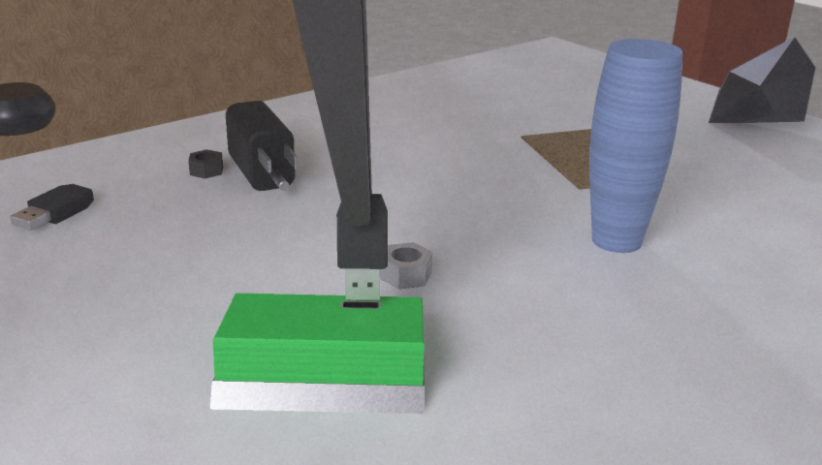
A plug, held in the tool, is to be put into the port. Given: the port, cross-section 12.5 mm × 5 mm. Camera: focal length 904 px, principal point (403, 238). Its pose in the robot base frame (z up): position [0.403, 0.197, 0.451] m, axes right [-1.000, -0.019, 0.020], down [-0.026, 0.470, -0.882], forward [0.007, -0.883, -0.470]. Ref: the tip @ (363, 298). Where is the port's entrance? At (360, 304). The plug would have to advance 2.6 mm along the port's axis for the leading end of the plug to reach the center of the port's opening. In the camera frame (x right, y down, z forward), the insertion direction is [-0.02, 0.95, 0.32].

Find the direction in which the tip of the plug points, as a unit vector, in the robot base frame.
[-0.02, 0.23, -0.97]
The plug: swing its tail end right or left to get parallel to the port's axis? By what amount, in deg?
Right, 1°
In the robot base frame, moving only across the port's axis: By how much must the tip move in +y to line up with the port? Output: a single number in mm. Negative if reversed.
-0.1
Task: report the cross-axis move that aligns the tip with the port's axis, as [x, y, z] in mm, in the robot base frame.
[0.8, -0.1, 0.0]
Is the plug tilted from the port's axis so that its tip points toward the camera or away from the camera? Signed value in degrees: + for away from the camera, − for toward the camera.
-4
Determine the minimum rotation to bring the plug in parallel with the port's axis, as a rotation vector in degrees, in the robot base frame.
[-4, -1, 0]
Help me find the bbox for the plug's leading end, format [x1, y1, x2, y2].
[345, 296, 380, 300]
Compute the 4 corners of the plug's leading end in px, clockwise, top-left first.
(346, 296), (380, 296), (379, 300), (345, 300)
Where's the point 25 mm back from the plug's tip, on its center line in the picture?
(362, 229)
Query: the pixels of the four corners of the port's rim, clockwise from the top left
(343, 301), (378, 302), (378, 308), (342, 307)
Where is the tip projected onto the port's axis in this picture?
(360, 298)
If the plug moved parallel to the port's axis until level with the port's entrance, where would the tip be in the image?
(362, 305)
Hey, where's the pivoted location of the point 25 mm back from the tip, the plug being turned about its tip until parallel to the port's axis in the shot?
(363, 231)
